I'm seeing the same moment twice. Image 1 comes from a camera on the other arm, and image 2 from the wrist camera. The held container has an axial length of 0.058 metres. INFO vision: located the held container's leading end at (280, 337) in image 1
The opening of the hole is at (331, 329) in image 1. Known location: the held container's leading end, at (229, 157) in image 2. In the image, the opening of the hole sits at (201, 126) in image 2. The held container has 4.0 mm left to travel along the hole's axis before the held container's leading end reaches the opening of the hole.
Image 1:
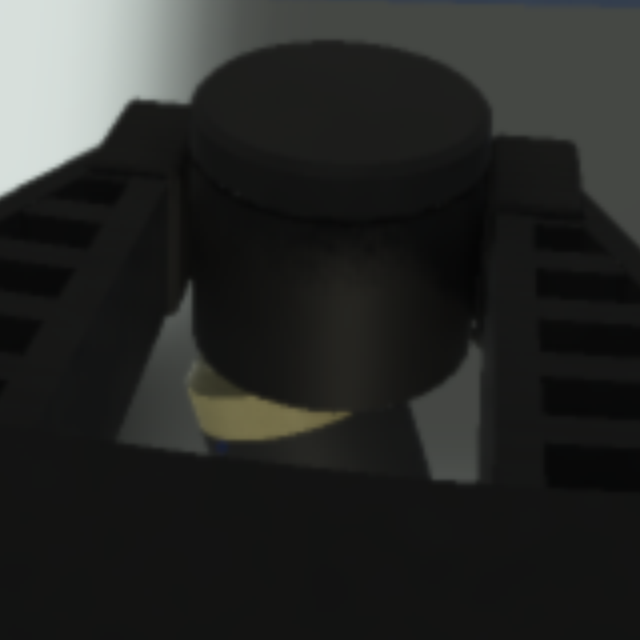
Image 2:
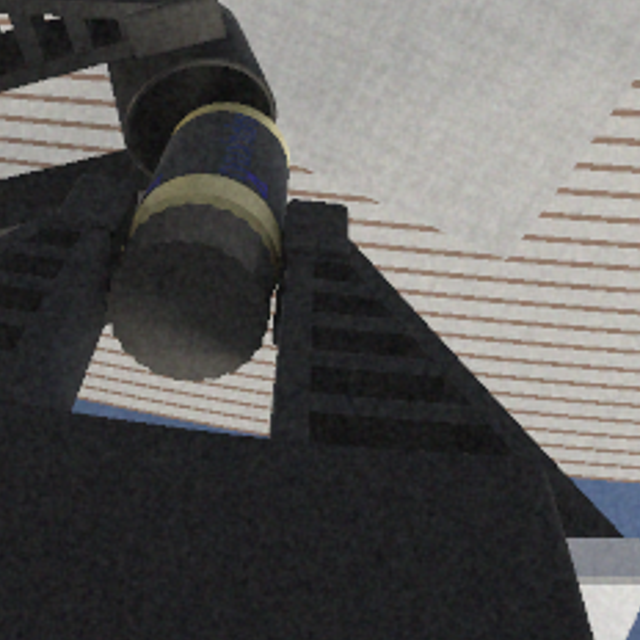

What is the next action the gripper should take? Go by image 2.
Swing the held container's back end 13° to the right and 21° further from the camera, pivoting on its leading end. Move the held container 0.0029 m to the left and 0.0060 m nearer to the camera. Then push it straight in.
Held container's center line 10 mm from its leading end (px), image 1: (306, 419)
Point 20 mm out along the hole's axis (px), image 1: (325, 472)
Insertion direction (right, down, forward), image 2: [-0.27, -0.52, 0.81]
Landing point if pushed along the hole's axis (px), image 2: (224, 145)
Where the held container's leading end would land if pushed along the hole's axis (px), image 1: (281, 307)
